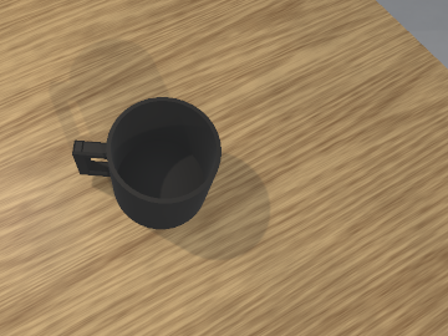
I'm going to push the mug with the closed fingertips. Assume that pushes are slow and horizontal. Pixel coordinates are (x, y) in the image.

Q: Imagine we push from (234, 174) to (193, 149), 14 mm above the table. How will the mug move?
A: It slides, and turns counterclockwise by about 15° (seen from above).
